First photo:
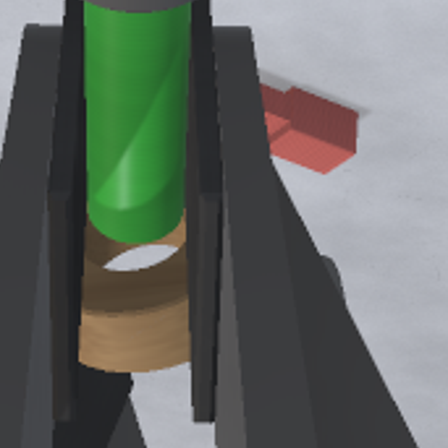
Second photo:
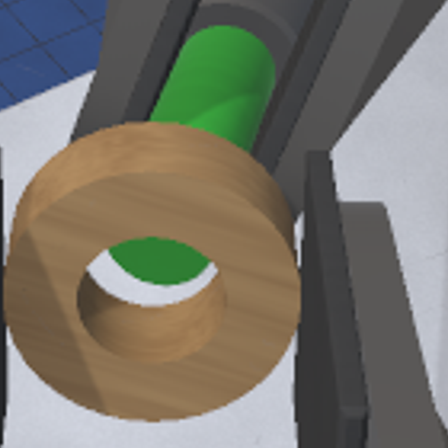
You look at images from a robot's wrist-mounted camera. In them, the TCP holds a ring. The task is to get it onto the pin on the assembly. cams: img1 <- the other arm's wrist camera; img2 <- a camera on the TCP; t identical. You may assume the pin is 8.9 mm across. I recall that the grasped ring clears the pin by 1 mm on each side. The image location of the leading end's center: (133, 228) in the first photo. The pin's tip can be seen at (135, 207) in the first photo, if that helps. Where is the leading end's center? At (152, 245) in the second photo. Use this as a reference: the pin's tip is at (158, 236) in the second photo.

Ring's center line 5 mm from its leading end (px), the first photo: (143, 266)
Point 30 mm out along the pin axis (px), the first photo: (134, 407)
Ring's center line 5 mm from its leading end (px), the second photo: (152, 281)
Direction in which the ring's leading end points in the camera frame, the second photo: [0.01, -0.47, 0.88]
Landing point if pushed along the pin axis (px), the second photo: (158, 230)
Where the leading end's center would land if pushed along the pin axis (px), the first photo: (133, 211)
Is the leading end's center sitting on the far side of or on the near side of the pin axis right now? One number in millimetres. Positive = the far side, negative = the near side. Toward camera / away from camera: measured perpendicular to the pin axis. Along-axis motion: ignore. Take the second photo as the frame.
-0.5
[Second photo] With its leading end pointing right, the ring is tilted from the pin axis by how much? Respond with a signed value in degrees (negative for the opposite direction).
-11.1
